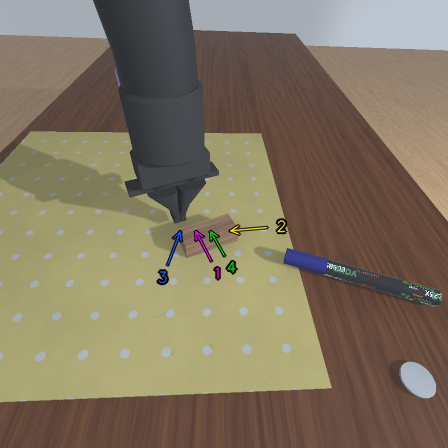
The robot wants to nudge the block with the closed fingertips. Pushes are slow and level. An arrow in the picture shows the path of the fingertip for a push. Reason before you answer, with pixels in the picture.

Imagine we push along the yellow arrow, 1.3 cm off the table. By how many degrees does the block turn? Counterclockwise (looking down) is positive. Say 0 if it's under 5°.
Center of mass: (208, 235)
Path: (267, 227) to (230, 230)
The line of the push goes through the center of mass.
That leaves almost no lever to turn it.
Answer: 0
